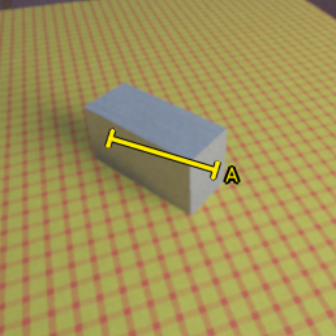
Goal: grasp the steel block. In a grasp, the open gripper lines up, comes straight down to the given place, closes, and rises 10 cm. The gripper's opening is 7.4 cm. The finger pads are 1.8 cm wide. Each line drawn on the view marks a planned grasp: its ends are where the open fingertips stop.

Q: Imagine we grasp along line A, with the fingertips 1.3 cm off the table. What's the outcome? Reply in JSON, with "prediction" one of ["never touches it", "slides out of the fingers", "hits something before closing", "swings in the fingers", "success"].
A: {"prediction": "hits something before closing"}
